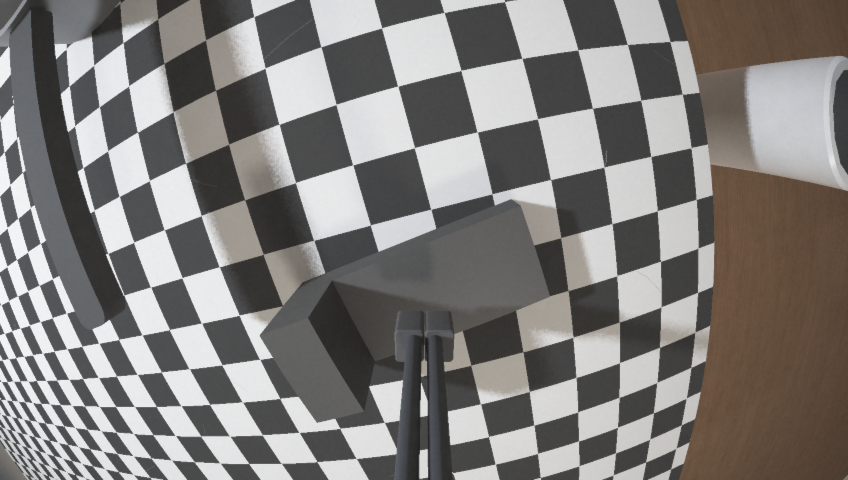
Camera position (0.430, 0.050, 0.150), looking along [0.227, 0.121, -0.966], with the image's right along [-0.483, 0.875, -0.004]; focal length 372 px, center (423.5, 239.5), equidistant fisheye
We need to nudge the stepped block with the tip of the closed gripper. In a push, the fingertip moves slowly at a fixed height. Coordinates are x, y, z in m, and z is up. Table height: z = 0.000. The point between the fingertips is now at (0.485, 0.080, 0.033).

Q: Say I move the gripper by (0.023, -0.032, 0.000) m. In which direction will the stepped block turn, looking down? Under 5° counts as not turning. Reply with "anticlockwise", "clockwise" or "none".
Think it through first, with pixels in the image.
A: The push goes from (424, 325) to (319, 334).
In the image, it goes mostly left.
The center of mass is at (393, 307). Projected to the push's height, it's at (389, 328).
The push's line passes through the center of mass.
Pushing left, through the center of mass, slides it with almost no turn.
Answer: none

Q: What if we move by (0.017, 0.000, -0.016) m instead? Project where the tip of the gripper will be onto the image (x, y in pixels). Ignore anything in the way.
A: (404, 338)

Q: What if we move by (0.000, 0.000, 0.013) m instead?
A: (424, 343)

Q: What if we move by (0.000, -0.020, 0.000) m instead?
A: (374, 300)

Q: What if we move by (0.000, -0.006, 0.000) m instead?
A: (409, 317)
